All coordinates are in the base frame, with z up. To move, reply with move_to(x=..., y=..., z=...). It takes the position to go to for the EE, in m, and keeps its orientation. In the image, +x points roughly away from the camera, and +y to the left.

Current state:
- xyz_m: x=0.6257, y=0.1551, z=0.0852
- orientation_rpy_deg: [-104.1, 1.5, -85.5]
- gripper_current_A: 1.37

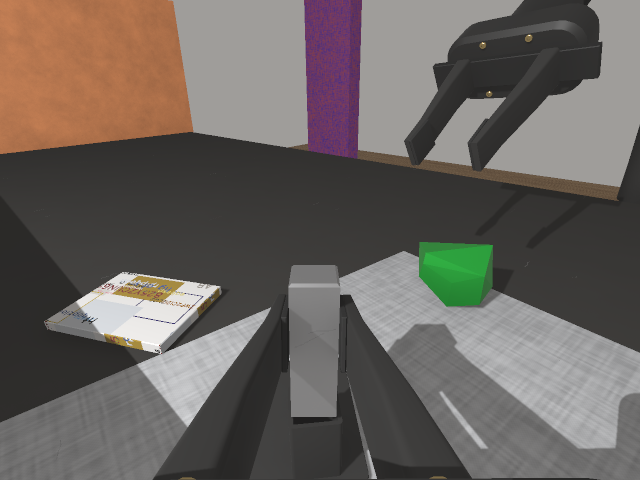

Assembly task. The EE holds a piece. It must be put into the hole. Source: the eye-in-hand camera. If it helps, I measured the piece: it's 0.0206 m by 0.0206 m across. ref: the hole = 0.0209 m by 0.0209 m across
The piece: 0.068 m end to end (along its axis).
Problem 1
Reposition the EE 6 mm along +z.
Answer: move_to(x=0.6257, y=0.1551, z=0.0912)
